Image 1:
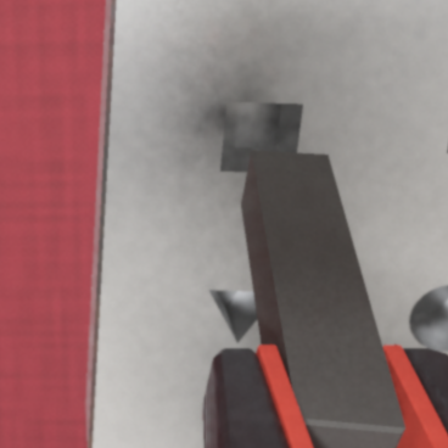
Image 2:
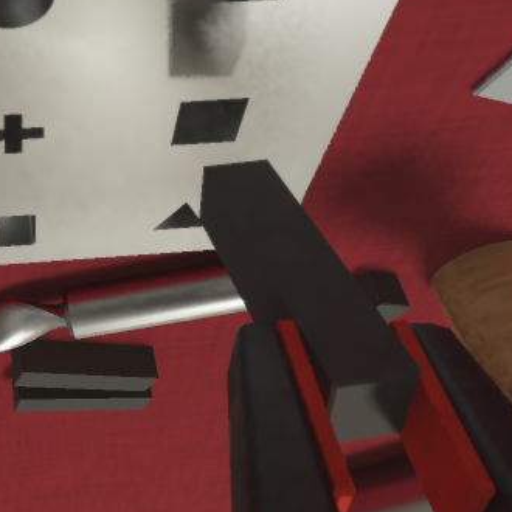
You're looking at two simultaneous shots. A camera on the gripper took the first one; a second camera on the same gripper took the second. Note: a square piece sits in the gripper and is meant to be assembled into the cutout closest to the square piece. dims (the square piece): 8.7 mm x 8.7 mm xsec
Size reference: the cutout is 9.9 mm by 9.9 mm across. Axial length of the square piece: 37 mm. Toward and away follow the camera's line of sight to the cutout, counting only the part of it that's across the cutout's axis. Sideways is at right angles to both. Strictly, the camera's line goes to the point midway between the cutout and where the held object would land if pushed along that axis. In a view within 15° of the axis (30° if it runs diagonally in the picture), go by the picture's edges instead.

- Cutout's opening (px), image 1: [261, 138]
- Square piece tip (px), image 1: [282, 178]
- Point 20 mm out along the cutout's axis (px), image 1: [300, 196]
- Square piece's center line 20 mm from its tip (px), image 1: [309, 306]
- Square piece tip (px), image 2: [231, 188]
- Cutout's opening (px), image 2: [208, 122]
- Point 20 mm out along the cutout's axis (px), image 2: [244, 239]
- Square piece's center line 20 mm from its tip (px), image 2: [294, 289]
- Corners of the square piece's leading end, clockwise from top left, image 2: [202, 164], [266, 157], [258, 210], [198, 217]
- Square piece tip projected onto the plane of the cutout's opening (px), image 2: [210, 118]
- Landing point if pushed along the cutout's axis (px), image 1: [259, 144]
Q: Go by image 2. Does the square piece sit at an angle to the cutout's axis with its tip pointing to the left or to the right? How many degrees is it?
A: 10° left
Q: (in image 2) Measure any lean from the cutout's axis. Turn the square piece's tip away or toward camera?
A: toward
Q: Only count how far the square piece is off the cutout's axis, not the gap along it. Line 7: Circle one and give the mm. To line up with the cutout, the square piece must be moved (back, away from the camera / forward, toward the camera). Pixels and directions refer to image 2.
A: Back, away from the camera, 0.8 mm
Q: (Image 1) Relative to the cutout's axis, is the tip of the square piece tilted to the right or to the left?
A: Right
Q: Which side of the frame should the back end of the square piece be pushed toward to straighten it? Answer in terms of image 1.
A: Right
